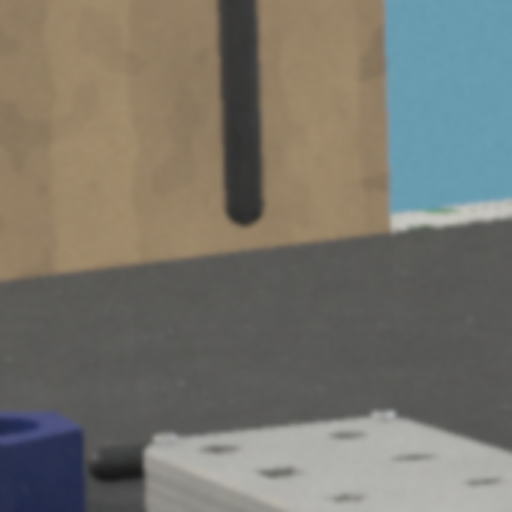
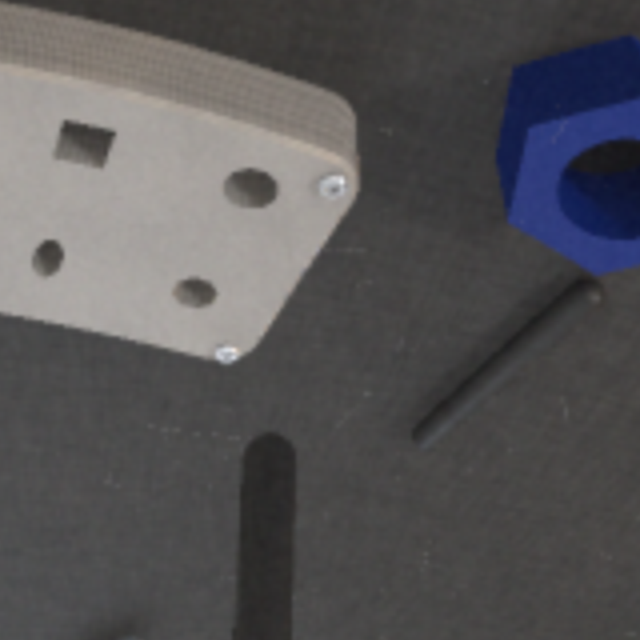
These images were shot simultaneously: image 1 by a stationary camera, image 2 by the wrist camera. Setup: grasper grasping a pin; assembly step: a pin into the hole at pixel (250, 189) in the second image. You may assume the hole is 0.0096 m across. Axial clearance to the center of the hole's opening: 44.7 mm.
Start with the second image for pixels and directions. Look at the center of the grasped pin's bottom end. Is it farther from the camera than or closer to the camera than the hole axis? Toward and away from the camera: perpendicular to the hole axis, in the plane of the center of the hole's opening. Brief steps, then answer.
The second image: tip at (270, 437), hole at (250, 189)
The first image: tip at (245, 226), hole at (220, 449)
Let g be the gap along the axis, d the offset away from the second image's camera, and s the offset to the right in the second image
s ≈ 5.5 mm
In the second image it looks 39.5 mm out along the axis: 0.63 g + 0.77 d - 0.02 s = 39.5
In the first image it looks 46.5 mm out along the axis: 0.98 g + 0.13 d + 0.13 s = 46.5
Solving: g = 44.8 mm, d = 14.8 mm
Final answer: farther
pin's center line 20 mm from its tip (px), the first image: (241, 131)
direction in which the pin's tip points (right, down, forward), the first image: [0.05, 0.99, 0.12]
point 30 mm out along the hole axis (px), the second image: (242, 308)
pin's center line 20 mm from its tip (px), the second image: (265, 546)
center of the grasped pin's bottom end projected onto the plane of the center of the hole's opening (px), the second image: (278, 249)
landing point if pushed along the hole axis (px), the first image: (251, 436)
